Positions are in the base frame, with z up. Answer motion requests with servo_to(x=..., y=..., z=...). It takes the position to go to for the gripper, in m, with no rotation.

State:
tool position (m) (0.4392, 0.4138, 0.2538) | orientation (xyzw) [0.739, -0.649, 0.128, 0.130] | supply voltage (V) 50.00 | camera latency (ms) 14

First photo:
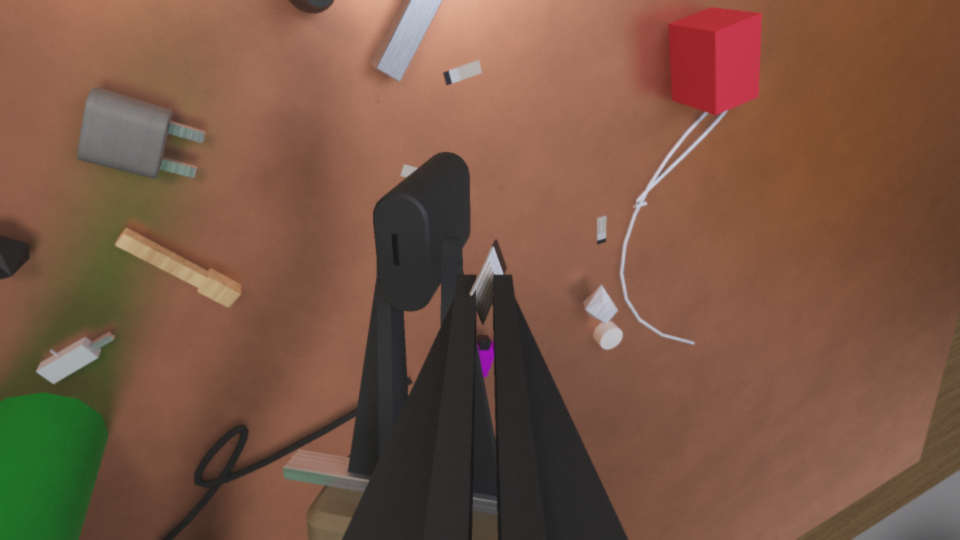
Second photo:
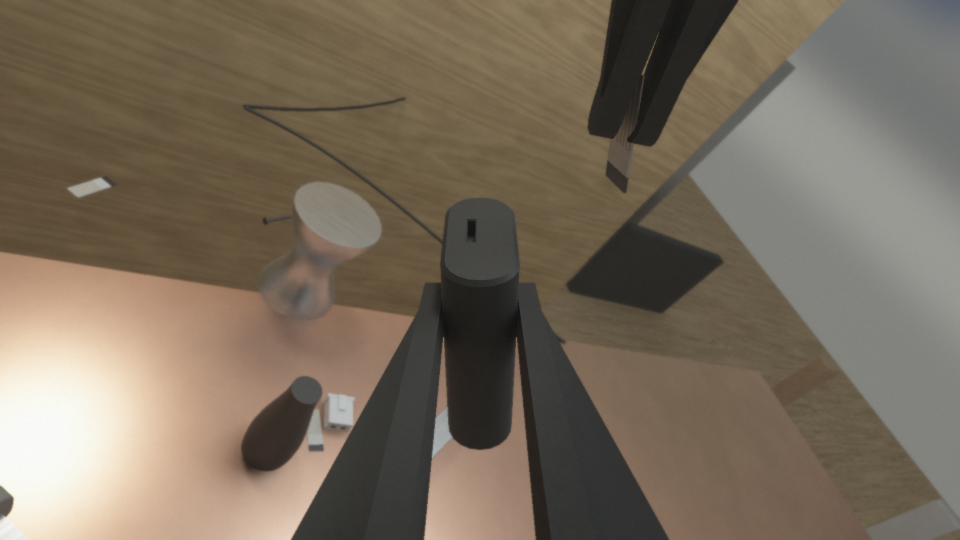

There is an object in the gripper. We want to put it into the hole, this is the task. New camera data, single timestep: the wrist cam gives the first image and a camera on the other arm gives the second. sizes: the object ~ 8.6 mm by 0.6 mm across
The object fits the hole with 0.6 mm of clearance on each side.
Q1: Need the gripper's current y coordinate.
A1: 0.4138

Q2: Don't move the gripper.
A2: servo_to(x=0.4392, y=0.4138, z=0.2538)
